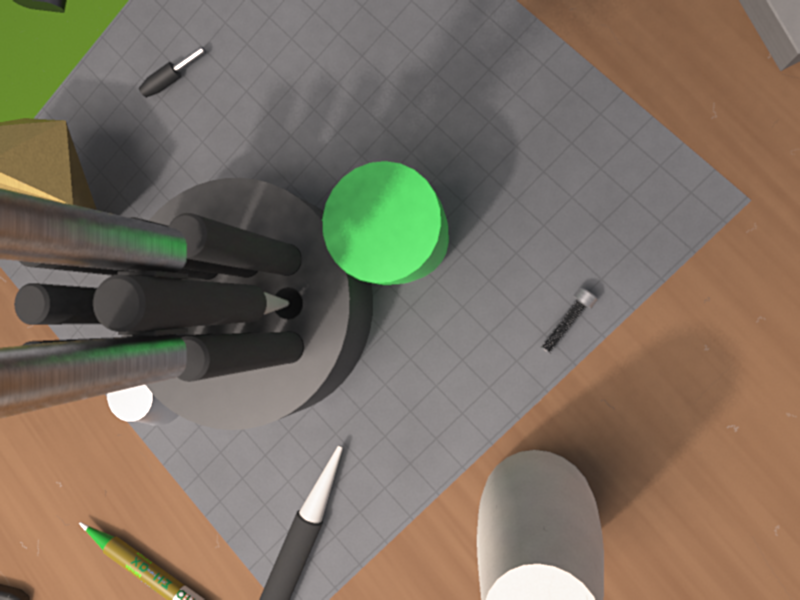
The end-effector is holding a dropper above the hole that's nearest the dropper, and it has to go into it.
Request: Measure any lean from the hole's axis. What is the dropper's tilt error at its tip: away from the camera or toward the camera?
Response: The tip is off by 3° away from the camera.
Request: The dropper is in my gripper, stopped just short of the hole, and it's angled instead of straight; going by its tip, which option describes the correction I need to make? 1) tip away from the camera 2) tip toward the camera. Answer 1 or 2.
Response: 2
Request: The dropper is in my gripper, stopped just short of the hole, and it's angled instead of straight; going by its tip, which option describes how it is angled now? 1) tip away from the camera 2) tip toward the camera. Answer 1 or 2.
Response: 1
